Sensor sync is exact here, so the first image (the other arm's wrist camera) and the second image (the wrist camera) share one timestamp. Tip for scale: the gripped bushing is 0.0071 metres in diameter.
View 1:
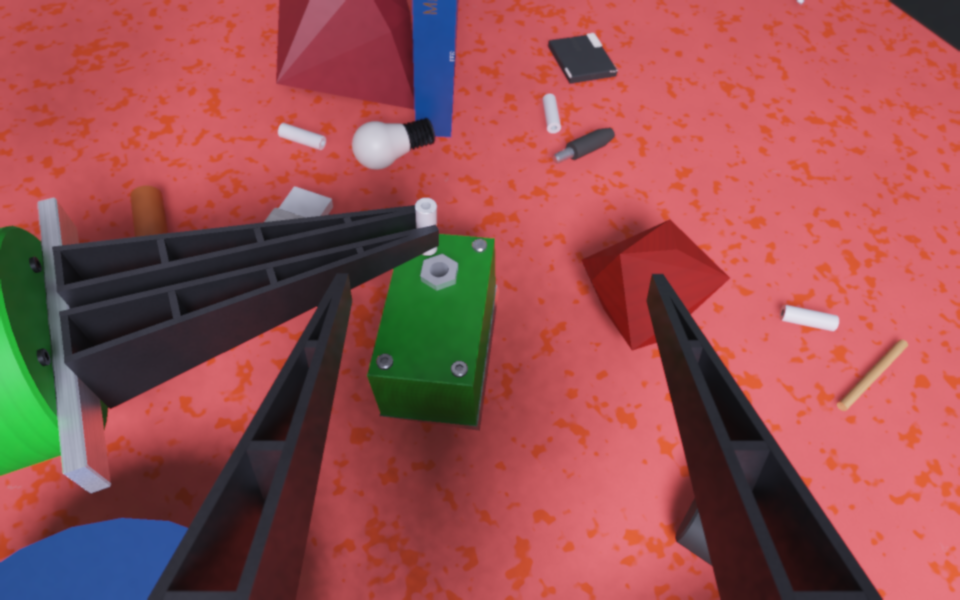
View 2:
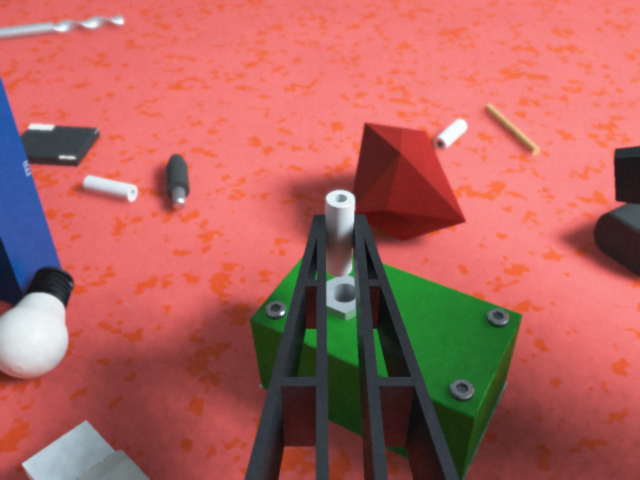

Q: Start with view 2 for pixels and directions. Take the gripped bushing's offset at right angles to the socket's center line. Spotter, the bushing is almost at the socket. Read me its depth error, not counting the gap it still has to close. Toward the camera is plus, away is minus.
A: +2.9 mm
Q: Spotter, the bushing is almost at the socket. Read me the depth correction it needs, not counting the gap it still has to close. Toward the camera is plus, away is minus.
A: -2.9 mm
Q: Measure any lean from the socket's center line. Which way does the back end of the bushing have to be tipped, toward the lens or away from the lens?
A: Toward the lens
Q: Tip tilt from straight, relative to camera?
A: 4° toward the camera.
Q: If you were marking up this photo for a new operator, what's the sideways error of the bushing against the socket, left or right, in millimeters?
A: Left, 1.5 mm
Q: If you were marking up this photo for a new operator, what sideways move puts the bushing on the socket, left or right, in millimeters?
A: Right, 1.5 mm
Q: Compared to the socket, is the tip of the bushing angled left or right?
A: Left.
